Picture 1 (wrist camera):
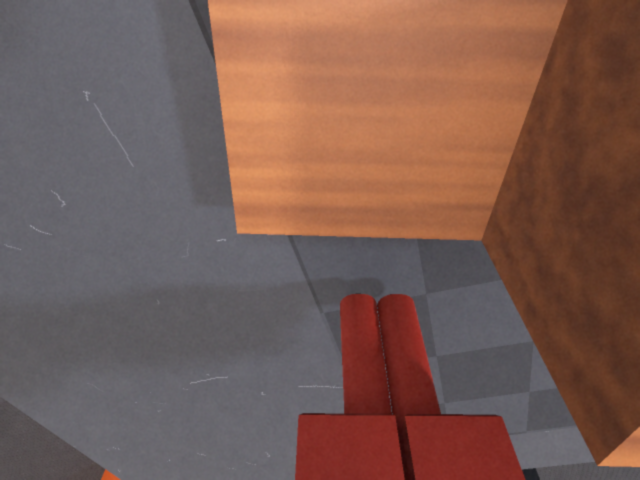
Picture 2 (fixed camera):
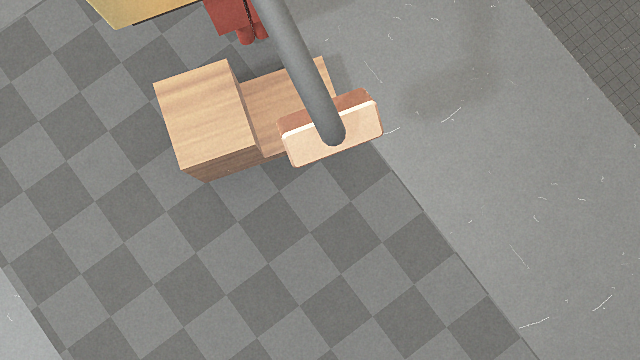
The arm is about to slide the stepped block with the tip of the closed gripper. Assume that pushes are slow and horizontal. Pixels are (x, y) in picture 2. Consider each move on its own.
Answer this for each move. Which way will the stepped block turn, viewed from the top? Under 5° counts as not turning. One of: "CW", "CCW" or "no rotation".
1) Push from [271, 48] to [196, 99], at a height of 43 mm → CCW
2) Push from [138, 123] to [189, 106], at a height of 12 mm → CW
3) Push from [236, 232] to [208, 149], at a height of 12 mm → CW
